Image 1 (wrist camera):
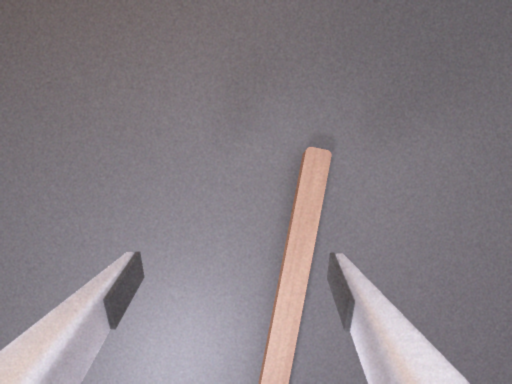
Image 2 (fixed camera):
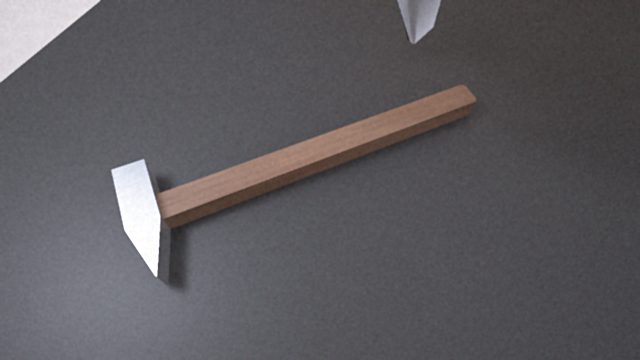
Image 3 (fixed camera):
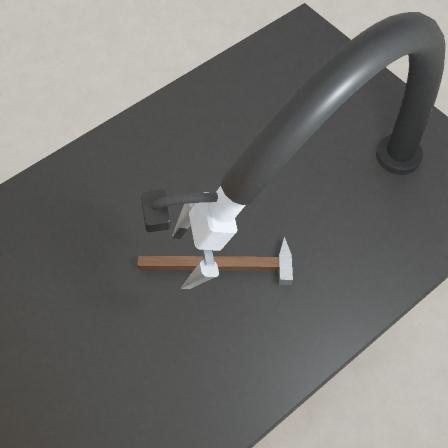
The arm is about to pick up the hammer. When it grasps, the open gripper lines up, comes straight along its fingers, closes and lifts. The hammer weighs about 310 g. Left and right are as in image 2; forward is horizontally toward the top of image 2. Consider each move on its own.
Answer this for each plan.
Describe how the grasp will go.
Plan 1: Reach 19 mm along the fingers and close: The fingers miss it, and close on air.
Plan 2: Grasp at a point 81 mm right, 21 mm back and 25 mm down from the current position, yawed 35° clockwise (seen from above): The fingers miss it, and close on air.
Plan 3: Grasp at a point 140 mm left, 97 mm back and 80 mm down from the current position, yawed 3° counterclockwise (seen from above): It slips out as the fingers close.
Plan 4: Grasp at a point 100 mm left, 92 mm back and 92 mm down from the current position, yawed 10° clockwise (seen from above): It's held firmly, and lifts cleanly.
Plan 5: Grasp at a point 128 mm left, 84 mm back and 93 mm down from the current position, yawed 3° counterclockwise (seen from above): It's held firmly, and lifts cleanly.
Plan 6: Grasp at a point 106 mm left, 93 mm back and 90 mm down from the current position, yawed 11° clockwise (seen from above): It's held firmly, and lifts cleanly.
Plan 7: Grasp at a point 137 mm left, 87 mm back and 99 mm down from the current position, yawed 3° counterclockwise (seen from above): A finger hits the table on the way in.
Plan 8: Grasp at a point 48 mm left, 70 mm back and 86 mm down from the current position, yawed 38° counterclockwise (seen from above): It slips out of the fingers as they lift.
